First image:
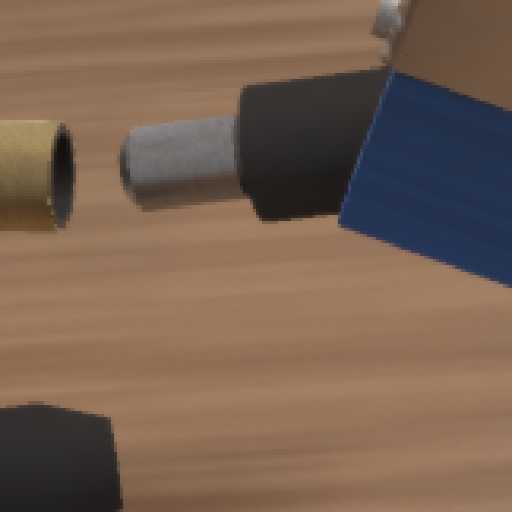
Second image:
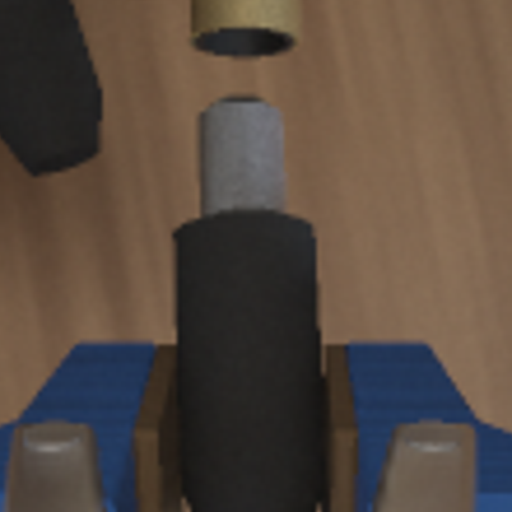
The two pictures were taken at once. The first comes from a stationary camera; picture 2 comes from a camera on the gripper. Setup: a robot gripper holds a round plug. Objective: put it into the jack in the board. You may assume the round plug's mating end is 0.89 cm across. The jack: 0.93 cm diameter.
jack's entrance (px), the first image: x=62, y=176
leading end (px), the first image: x=127, y=171
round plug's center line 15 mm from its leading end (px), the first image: x=265, y=153
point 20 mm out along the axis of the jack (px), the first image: x=247, y=180
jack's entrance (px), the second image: x=244, y=42
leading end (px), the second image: x=239, y=106
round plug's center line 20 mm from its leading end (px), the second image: x=246, y=289
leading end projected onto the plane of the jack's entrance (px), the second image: x=239, y=40
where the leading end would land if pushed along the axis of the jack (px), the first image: x=60, y=170
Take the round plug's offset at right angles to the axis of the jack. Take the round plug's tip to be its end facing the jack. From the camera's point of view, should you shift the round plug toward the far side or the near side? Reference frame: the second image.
The far side
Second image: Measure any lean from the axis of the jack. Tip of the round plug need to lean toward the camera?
Yes
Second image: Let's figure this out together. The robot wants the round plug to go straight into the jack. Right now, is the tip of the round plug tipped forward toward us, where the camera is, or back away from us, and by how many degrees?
Back away from us, 8 degrees.
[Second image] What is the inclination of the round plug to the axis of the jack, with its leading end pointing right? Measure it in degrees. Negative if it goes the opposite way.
-2
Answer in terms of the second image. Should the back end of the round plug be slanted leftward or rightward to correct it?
It should be slanted leftward.
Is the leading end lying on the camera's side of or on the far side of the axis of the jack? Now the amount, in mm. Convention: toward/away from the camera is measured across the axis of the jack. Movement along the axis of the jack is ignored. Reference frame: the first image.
0.9 mm to the camera's side
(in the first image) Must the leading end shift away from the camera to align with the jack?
yes
